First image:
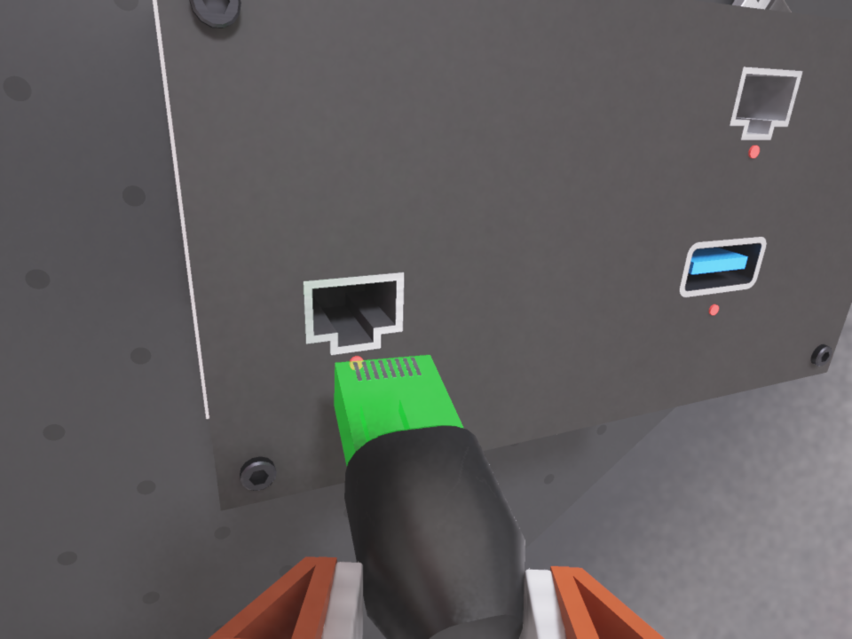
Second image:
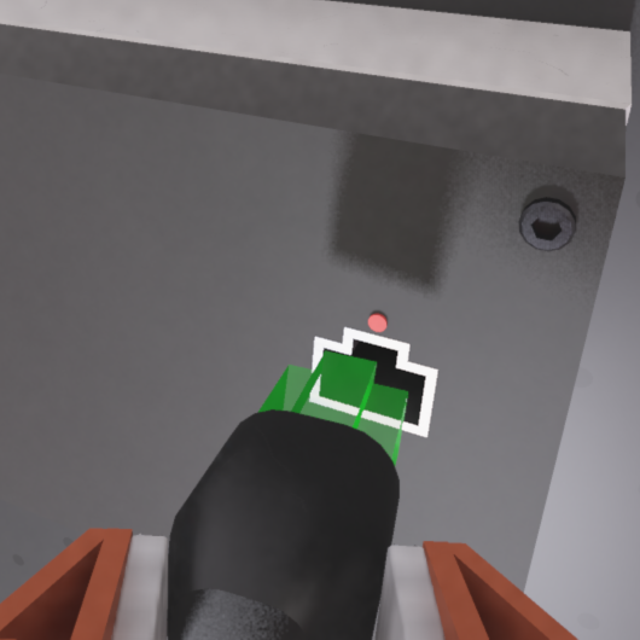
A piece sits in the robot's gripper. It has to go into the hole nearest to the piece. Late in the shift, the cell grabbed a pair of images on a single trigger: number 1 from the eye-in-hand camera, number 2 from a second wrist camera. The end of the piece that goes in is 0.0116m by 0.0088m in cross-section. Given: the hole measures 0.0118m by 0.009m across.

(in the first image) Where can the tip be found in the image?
[381, 378]
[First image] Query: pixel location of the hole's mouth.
[355, 307]
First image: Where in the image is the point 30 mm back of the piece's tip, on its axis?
[457, 612]
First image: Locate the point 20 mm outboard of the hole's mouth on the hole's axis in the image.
[408, 373]
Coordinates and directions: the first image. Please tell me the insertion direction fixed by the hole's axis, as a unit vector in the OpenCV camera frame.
[-0.39, -0.37, 0.84]
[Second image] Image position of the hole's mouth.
[370, 386]
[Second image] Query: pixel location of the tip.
[343, 407]
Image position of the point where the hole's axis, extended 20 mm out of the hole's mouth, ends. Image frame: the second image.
[308, 506]
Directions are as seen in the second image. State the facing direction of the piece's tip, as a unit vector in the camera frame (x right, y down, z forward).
[0.29, -0.18, 0.94]
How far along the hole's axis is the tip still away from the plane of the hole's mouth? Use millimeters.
11.5 mm
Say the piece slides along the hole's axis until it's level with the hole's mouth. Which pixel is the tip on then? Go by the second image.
[376, 348]
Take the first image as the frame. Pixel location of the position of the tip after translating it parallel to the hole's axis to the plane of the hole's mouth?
[355, 341]
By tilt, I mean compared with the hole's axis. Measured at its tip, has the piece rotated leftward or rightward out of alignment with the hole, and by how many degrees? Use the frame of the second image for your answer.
Leftward, 3.0°
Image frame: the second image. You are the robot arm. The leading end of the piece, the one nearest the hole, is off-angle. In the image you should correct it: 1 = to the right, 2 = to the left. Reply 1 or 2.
1
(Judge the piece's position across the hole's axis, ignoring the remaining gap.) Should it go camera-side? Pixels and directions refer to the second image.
No.
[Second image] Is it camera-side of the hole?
Yes.
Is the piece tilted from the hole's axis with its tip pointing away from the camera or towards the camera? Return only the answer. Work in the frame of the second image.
Away
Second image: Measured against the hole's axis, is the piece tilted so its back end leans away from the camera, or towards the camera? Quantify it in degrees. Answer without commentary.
Towards, 12.2°
